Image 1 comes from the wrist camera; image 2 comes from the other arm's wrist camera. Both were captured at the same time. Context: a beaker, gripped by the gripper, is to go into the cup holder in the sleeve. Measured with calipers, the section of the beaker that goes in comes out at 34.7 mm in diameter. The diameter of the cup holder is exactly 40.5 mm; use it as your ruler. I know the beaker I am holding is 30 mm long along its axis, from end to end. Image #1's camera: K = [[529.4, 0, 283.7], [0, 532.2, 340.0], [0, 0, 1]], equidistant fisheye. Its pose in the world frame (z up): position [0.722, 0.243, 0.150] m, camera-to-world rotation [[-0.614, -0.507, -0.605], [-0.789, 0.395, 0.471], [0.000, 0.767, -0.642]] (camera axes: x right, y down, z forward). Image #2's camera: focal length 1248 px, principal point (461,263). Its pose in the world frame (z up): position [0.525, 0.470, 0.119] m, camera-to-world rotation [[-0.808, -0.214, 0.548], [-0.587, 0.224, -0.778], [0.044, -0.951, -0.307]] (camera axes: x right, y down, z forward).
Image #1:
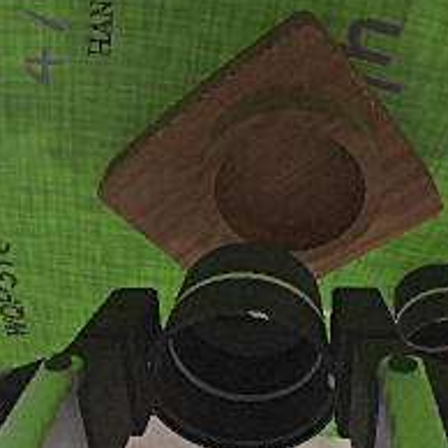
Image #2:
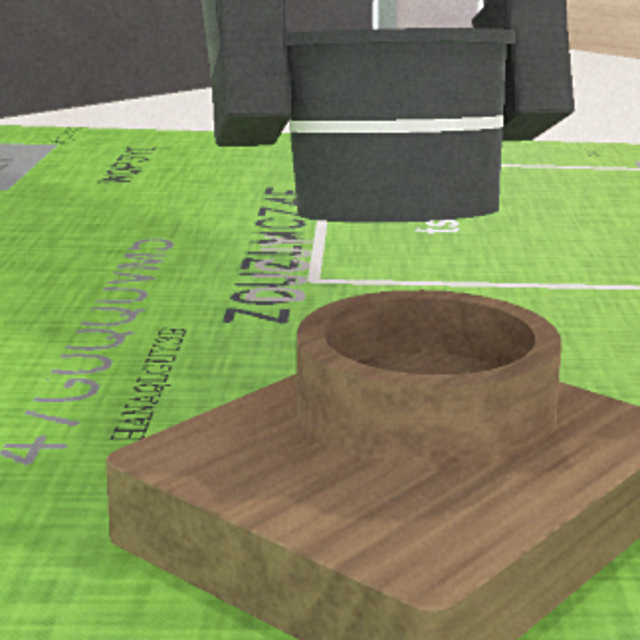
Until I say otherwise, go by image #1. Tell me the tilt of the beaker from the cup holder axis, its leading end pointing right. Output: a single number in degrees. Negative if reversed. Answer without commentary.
1
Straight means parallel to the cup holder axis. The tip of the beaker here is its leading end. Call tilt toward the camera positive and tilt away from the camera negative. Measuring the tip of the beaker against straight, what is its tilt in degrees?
-10°
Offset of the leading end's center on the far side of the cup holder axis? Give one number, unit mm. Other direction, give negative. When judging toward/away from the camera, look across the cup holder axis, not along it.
13
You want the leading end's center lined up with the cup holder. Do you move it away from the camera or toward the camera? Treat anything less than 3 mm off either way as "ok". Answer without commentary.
Toward
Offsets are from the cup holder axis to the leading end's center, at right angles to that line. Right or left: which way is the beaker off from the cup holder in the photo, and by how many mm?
Left, 9 mm
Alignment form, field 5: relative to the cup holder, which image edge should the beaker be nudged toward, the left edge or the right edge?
Right edge
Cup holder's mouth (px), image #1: (290,194)
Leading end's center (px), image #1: (250,303)
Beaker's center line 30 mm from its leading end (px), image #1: (240,391)
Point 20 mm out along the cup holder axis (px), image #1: (290,242)
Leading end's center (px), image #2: (398,211)
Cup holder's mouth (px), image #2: (429,333)
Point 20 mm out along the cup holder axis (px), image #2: (433,233)
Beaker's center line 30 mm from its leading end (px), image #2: (394,35)
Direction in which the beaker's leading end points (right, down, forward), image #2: [0.02, 0.99, 0.14]
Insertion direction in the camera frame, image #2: [-0.04, 0.95, 0.31]
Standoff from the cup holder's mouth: 28 mm
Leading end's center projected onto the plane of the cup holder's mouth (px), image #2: (394,362)
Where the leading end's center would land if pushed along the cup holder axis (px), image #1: (254,232)
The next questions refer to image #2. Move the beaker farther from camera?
Yes
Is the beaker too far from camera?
No
